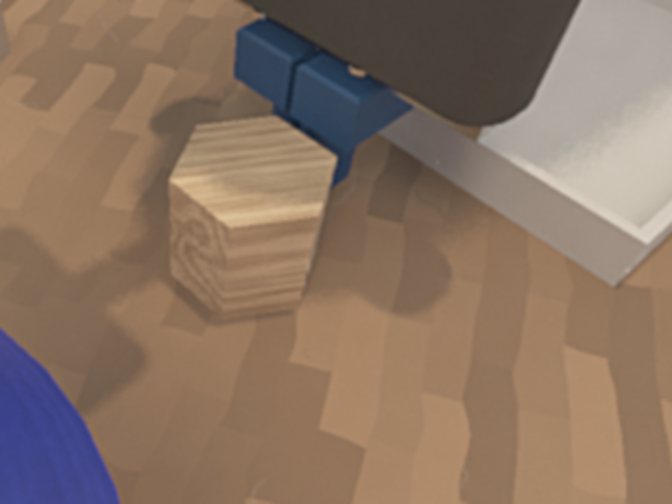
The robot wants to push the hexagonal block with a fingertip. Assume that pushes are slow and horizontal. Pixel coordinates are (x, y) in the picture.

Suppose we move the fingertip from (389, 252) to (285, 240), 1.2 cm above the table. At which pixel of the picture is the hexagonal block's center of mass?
(248, 218)

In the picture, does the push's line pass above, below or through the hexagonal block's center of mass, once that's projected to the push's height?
Through it

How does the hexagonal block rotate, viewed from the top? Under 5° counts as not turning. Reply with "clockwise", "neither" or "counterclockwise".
neither
